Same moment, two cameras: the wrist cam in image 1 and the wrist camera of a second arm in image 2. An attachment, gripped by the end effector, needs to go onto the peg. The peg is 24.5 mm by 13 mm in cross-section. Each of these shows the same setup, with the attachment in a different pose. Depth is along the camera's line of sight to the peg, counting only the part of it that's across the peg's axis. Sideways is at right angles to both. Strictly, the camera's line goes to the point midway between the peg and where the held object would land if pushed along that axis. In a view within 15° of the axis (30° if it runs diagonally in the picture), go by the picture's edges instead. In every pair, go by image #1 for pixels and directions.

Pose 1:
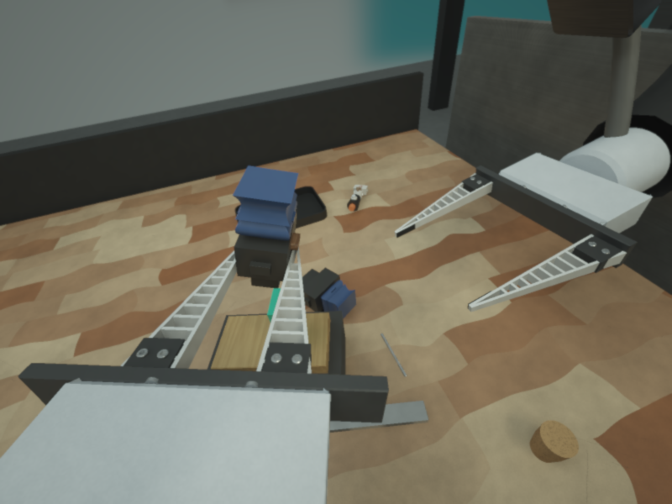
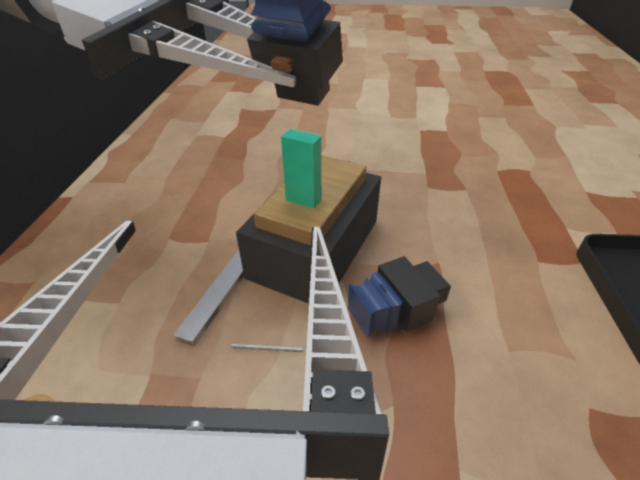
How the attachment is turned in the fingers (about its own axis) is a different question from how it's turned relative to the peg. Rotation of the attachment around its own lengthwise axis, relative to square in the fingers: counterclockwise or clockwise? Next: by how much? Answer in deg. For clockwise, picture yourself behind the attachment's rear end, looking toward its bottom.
1 degree counterclockwise

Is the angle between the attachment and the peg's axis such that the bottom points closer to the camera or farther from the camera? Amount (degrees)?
6 degrees farther

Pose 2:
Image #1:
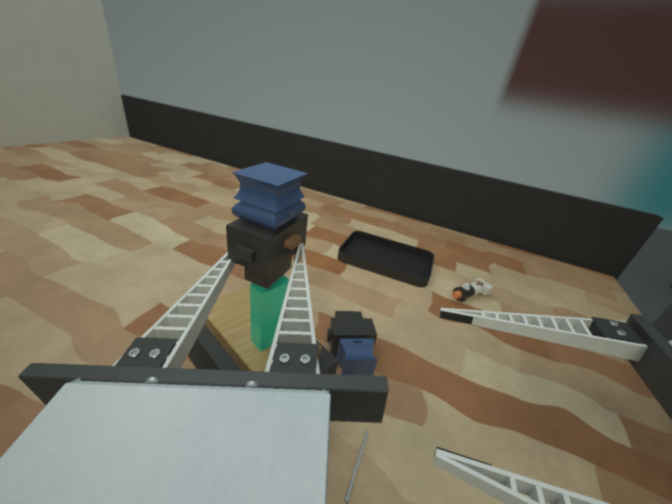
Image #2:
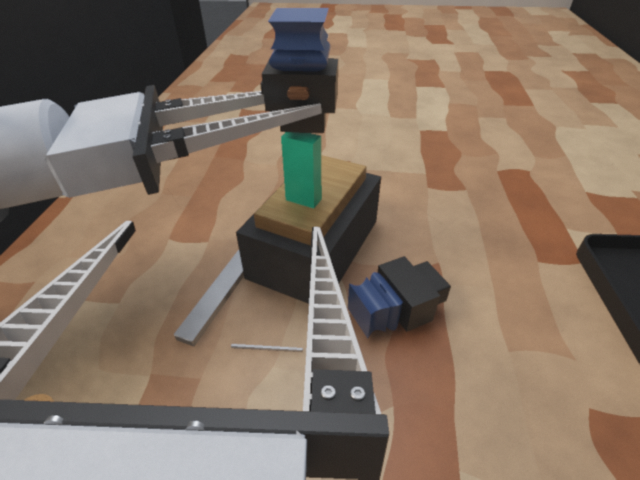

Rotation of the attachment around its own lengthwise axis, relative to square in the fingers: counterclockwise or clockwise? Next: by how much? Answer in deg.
22 degrees clockwise

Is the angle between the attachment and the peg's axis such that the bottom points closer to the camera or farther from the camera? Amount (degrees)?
0 degrees

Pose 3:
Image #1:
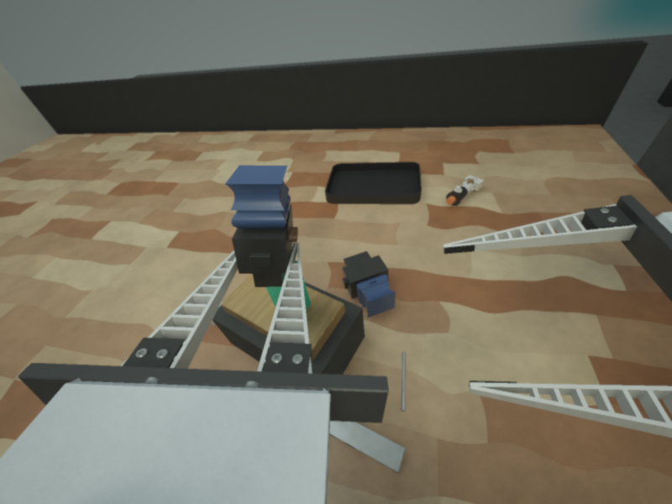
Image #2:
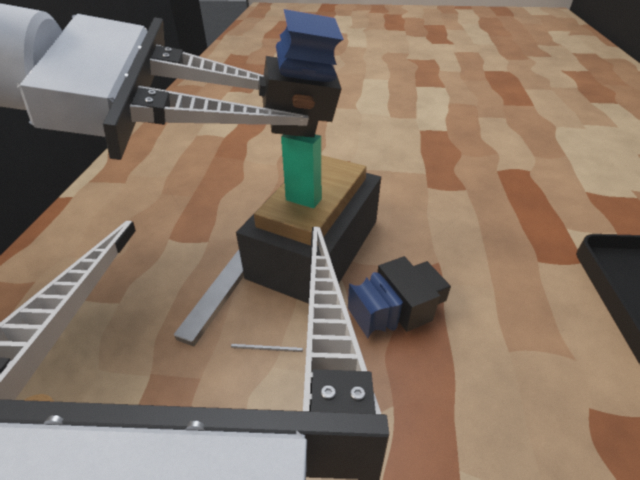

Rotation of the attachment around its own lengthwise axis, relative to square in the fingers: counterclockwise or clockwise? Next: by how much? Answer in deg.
4 degrees counterclockwise

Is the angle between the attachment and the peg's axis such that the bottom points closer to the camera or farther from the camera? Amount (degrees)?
8 degrees closer
